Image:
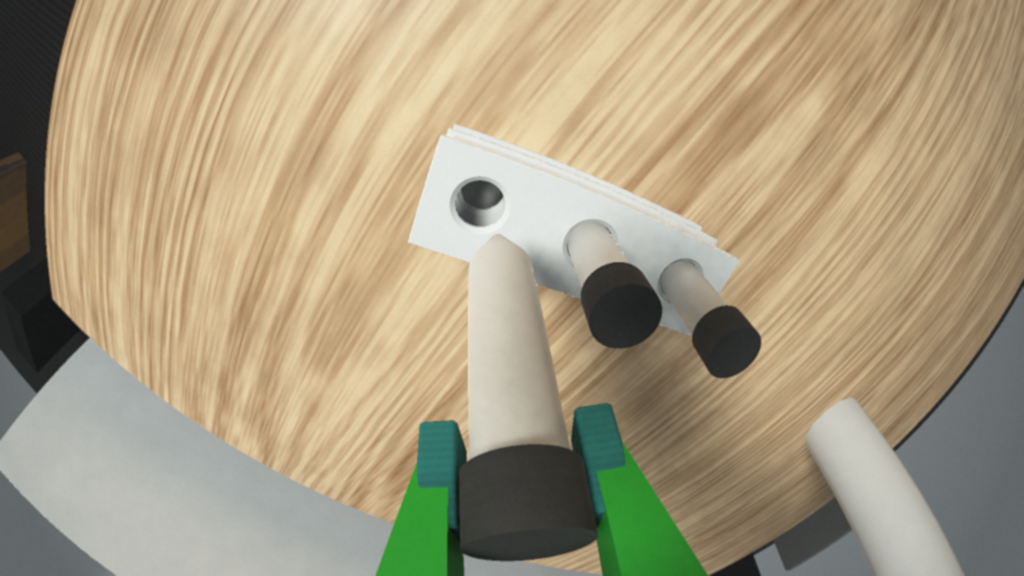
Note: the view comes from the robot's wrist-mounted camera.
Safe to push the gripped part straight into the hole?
No. Swing the gripped part's rear end 4° to the left and 8° toward the viewer, pivoting on its tip. Move the gripped part 7.6 mm to the left and 3.7 mm toward the viewer. Then push it straight in.

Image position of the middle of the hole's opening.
(479, 205)

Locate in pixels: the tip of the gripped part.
(497, 239)

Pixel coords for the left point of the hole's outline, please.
(454, 203)

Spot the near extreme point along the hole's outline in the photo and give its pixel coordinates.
(482, 181)

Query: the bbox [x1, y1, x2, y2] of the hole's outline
[454, 181, 505, 229]

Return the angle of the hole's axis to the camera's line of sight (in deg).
18

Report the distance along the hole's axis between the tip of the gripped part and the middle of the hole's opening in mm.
24.3 mm

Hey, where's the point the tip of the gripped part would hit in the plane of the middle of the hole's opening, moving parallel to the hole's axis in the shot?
(498, 216)

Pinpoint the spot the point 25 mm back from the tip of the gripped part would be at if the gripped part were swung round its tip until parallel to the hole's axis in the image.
(496, 273)

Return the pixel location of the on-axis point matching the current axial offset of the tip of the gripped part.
(476, 227)
